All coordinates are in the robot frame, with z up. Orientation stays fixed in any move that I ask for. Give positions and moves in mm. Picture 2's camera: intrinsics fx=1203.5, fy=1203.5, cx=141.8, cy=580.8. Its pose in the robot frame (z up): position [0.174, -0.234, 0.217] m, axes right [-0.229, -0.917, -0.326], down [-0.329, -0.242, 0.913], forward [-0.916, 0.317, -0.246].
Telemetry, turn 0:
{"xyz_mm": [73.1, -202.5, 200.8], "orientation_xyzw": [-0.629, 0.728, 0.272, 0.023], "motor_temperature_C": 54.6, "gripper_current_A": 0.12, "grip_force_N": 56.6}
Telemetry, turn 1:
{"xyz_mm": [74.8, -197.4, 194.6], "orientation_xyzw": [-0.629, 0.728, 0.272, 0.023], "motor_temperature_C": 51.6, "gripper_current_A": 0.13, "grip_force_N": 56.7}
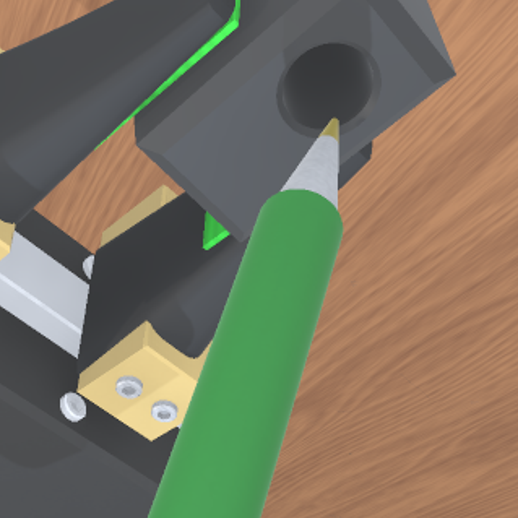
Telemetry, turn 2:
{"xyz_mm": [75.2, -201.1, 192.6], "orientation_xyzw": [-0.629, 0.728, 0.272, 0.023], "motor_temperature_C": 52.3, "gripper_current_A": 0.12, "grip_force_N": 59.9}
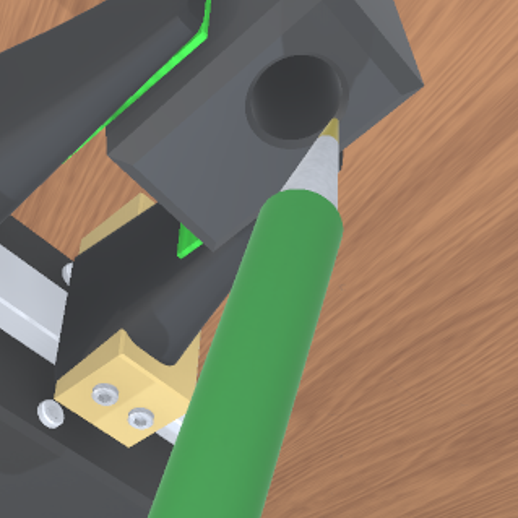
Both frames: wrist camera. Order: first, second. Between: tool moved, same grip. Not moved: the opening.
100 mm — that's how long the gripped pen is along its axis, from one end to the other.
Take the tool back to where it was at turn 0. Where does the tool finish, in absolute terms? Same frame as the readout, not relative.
[73.1, -202.5, 200.8]
